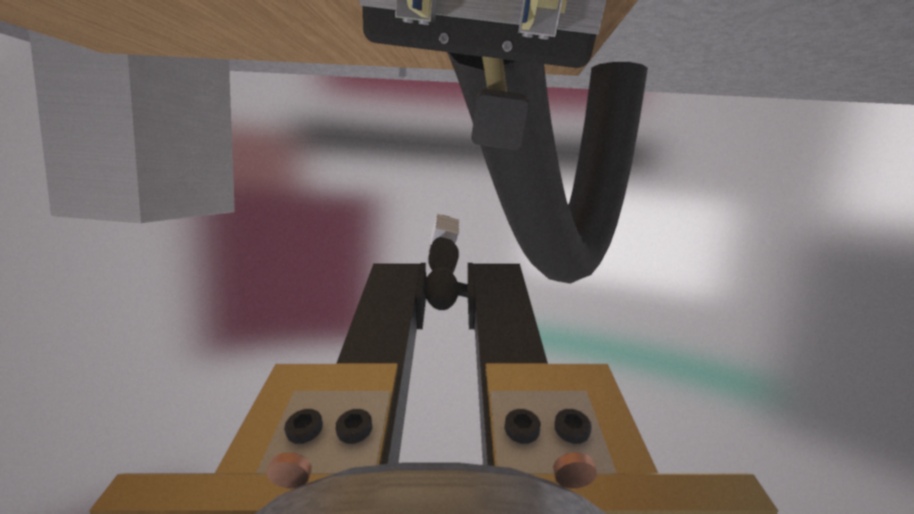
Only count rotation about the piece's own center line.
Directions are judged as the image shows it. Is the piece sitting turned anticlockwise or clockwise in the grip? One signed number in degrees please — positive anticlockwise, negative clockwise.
-16

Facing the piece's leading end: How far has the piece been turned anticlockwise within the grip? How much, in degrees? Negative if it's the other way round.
16
